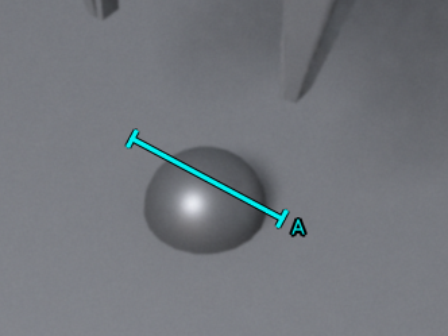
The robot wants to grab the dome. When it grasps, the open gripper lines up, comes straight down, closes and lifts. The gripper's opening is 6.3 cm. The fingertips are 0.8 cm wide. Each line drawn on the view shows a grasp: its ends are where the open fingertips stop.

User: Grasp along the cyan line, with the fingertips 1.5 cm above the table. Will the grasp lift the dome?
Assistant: No
